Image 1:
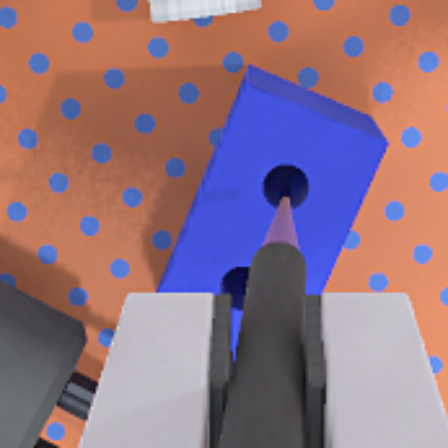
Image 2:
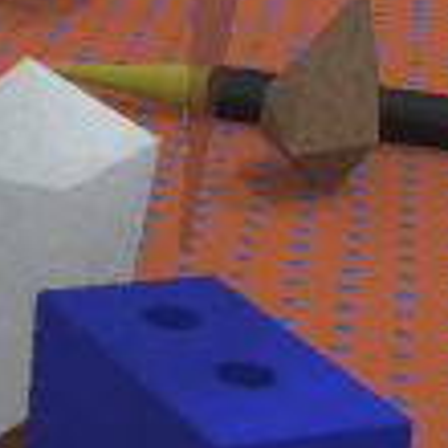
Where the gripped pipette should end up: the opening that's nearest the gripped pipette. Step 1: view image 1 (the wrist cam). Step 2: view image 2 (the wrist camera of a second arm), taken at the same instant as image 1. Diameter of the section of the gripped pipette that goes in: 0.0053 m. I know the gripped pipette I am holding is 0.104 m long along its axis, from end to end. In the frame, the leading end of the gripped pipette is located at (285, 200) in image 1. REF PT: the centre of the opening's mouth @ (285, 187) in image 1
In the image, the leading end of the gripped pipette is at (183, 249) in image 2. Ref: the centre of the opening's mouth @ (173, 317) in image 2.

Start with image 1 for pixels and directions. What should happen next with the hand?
Swing the gripped pipette's rear end 3° up in the image, pivoting on its tip. Move the gripped pipette 0.5 mm up in the image. Then slide it straight in.
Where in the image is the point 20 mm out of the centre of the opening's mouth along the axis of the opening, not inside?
(287, 211)
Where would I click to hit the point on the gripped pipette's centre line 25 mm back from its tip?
(280, 244)
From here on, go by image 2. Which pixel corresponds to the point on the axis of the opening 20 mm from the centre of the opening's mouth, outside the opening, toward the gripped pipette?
(192, 134)
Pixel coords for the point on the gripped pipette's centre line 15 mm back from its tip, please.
(200, 111)
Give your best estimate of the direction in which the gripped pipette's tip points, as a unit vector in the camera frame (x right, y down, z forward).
[-0.08, 0.87, 0.49]
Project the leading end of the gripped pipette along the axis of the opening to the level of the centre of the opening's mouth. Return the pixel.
(176, 319)
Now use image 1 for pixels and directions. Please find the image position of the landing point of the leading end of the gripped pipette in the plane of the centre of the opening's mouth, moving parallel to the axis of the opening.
(284, 191)
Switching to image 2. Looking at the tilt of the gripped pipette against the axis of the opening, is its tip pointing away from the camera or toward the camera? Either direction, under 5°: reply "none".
none
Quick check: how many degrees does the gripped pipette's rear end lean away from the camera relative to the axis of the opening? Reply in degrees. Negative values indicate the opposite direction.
-3
